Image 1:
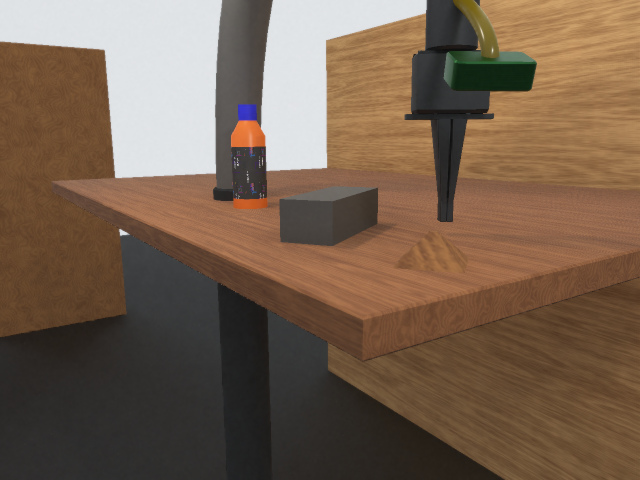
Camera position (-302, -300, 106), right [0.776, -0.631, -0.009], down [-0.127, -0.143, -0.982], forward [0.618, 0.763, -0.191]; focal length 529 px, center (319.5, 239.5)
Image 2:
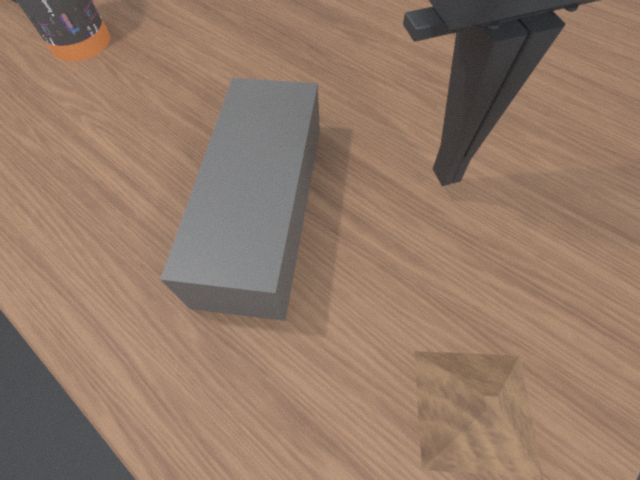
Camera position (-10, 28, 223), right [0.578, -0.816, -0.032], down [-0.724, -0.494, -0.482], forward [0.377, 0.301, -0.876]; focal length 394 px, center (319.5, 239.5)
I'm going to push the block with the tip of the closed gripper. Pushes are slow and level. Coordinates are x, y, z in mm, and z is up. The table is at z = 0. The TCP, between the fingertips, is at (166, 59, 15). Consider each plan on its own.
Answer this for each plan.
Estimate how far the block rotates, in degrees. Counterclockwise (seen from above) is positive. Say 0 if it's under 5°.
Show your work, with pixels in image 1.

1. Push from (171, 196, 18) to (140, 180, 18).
Center of mass: (333, 212)
Path: (361, 205) to (352, 208)
The line of the push goes through the center of mass.
That leaves almost no lever to turn it.
Answer: 0

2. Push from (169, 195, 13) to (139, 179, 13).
Center of mass: (333, 212)
Path: (361, 209) to (352, 213)
The line of the push goes through the center of mass.
That leaves almost no lever to turn it.
Answer: 0

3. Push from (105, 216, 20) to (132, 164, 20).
Center of mass: (333, 212)
Path: (312, 206) to (357, 209)
Looking along the push, its line passes 50 mm left of the center of mass.
Pushing on the left turns it clockwise.
Answer: -28

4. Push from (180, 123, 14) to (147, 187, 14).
Center of mass: (333, 212)
Path: (409, 214) to (353, 211)
Looking along the push, its line passes 73 mm right of the center of mass.
Pushing on the right turns it counterclockwise.
Answer: 20

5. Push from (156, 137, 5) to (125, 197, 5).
Center of mass: (333, 212)
Path: (386, 221) to (334, 219)
Looking along the push, its line passes 59 mm right of the center of mass.
Pushing on the right turns it counterclockwise.
Answer: 34

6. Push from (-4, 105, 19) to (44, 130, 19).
Center of mass: (333, 212)
Path: (295, 229) to (318, 221)
Looking along the push, its line passes 1 mm right of the center of mass.
That leaves almost no lever to turn it.
Answer: 0
